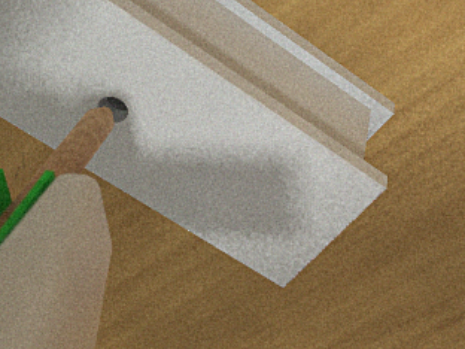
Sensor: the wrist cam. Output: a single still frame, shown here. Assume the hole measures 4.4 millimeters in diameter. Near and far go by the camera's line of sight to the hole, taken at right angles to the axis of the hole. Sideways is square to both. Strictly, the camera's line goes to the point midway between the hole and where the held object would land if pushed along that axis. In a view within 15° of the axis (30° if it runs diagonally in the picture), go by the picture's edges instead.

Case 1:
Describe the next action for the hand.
Tilt the held component's rear end 6° to the far side, pivoting on its tip. Shift the held component 0.5 mm right and 0.8 mm to the far side. Then push it straight in.

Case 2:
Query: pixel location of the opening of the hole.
[112, 109]

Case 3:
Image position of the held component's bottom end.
[105, 113]

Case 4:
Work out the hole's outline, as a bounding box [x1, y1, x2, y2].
[97, 96, 127, 122]

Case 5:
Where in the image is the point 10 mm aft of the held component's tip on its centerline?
[76, 150]

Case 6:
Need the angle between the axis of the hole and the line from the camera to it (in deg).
40°

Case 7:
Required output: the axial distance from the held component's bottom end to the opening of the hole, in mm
2.4 mm

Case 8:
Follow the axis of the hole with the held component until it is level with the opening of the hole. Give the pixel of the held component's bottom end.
[111, 104]

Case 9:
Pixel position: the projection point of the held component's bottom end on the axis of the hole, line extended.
[105, 119]
